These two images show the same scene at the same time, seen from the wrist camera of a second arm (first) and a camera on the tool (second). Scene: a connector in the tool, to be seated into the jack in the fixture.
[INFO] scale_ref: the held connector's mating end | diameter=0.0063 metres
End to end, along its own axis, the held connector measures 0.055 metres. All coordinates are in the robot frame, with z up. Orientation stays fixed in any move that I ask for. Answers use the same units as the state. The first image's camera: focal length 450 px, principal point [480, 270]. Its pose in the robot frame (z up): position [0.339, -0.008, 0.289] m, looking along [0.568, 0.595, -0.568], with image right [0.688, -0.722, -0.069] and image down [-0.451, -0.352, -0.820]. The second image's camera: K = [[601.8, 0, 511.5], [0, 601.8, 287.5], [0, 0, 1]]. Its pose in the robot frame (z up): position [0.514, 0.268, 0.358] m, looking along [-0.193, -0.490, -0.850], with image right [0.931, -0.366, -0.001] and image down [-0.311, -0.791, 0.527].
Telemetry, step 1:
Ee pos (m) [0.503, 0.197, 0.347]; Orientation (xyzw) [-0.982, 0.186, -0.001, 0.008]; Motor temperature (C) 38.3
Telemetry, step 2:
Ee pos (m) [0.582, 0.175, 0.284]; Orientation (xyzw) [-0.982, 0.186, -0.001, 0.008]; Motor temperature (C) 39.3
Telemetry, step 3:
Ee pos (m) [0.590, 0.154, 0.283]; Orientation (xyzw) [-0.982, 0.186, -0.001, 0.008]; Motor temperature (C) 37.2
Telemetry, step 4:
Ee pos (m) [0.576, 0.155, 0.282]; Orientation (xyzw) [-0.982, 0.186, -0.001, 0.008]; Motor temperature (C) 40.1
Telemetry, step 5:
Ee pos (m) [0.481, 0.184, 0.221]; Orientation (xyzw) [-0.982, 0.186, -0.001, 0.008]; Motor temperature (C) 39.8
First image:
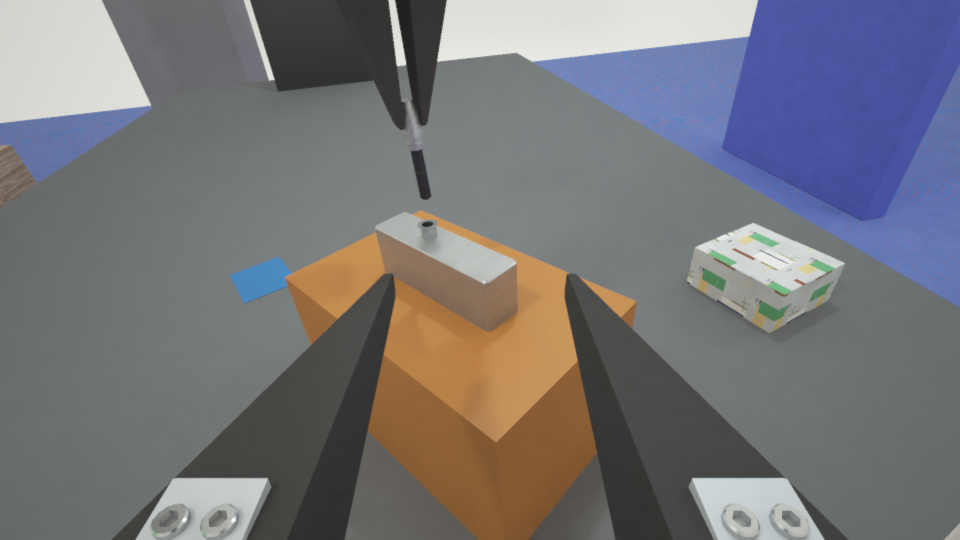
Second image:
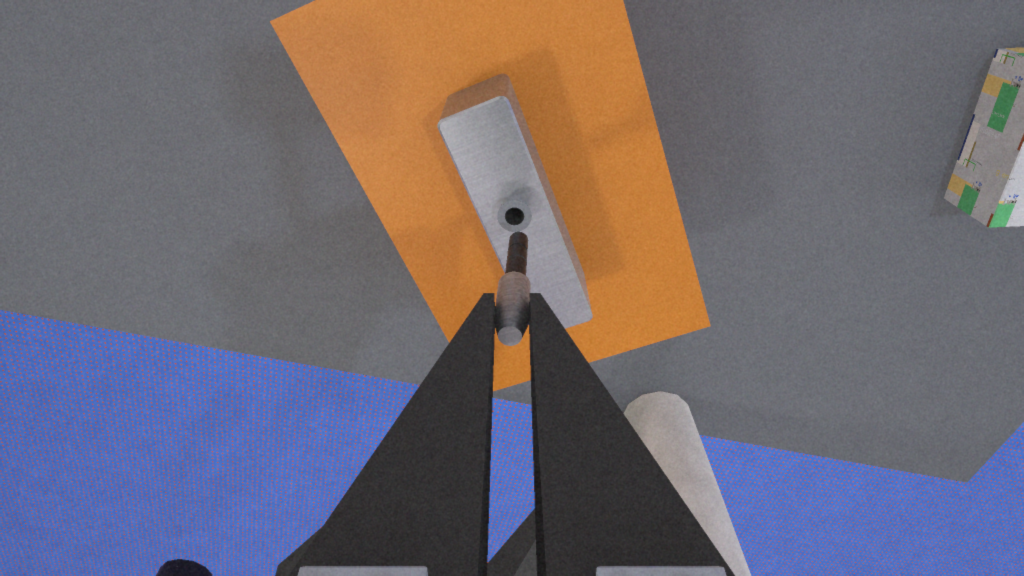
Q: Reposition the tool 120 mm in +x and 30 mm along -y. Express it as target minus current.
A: [0.120, -0.030, 0.000]
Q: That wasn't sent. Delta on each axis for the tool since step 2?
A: [-0.101, 0.009, -0.063]
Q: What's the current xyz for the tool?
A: [0.481, 0.184, 0.221]
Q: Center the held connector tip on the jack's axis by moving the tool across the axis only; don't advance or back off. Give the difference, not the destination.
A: [-0.001, 0.001, 0.000]
